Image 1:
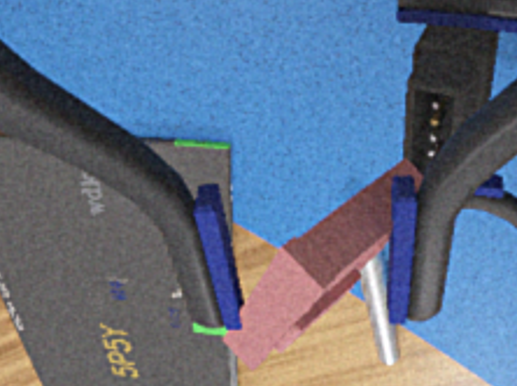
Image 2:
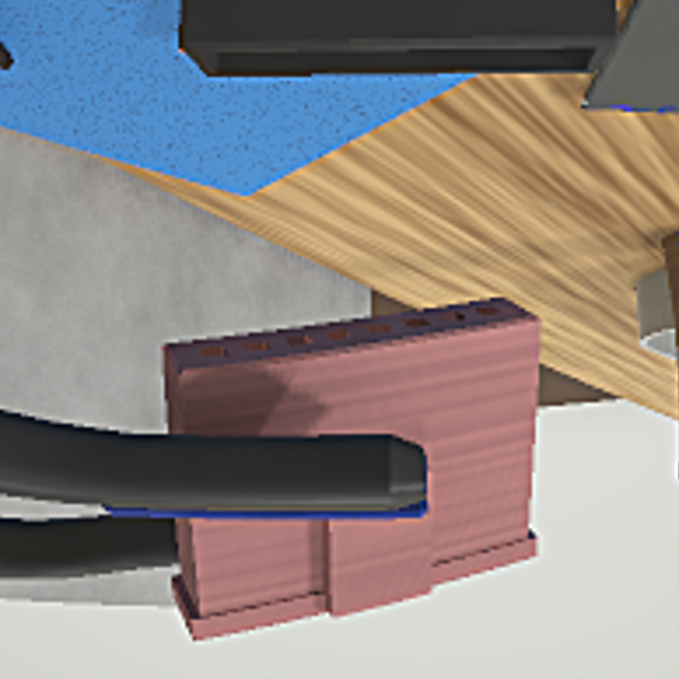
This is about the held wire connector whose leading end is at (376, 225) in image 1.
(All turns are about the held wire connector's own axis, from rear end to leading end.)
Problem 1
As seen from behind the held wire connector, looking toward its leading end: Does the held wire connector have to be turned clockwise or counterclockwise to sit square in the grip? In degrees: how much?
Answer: 30° counterclockwise
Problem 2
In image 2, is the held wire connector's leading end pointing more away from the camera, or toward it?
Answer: toward
